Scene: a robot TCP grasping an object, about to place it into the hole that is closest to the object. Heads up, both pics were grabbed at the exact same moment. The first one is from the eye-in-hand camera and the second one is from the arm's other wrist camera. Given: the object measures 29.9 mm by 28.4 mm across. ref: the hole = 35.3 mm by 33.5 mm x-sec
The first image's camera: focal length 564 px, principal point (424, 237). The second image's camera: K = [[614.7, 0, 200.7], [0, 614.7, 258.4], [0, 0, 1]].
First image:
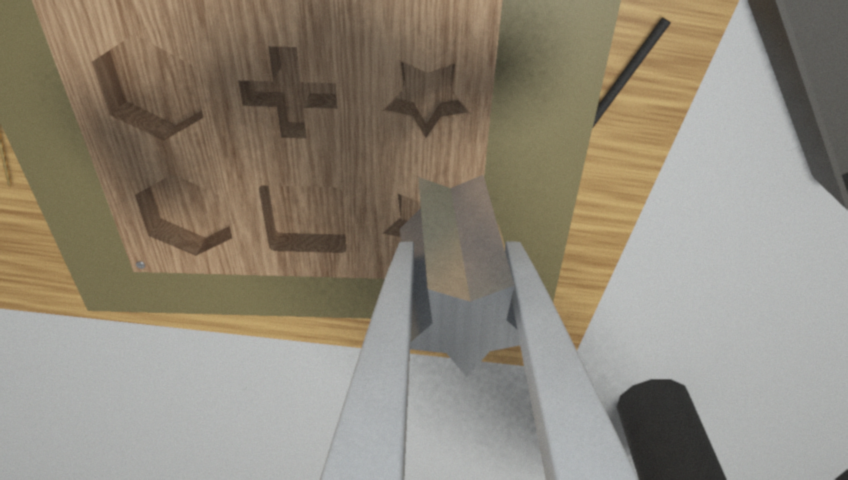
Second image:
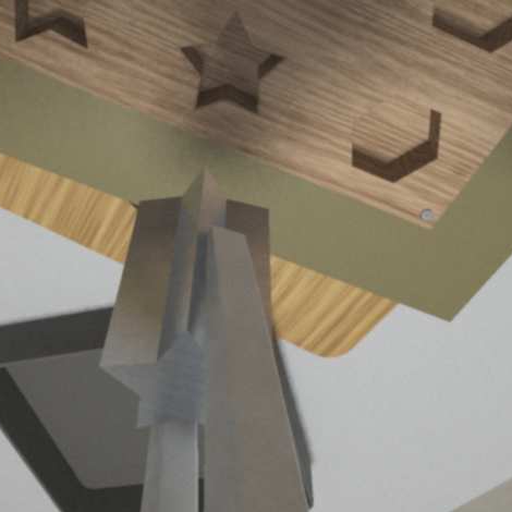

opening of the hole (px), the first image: (427, 98)
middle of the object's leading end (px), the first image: (450, 213)
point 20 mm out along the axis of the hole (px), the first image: (426, 120)
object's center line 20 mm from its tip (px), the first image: (456, 253)
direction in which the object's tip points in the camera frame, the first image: [-0.05, -0.58, 0.82]
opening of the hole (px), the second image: (230, 70)
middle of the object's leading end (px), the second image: (203, 221)
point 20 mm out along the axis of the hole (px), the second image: (227, 93)
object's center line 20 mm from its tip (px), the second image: (197, 279)
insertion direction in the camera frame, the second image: [0.08, -0.60, 0.80]
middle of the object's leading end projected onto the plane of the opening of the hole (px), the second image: (221, 89)
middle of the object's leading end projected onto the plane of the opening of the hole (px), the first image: (445, 99)

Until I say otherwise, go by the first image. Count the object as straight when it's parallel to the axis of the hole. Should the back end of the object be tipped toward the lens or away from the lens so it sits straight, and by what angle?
Away from the lens, 2°

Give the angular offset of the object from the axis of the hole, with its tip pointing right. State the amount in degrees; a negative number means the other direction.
-4

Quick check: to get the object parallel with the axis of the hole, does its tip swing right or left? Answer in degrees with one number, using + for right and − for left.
4

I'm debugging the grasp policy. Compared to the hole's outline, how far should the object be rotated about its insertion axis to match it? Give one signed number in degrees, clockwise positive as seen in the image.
2°

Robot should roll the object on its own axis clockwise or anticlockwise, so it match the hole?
clockwise

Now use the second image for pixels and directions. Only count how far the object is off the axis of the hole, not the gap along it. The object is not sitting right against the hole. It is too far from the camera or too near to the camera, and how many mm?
Too far from the camera, by 7.1 mm.

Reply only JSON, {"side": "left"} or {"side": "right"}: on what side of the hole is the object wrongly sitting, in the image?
{"side": "left"}
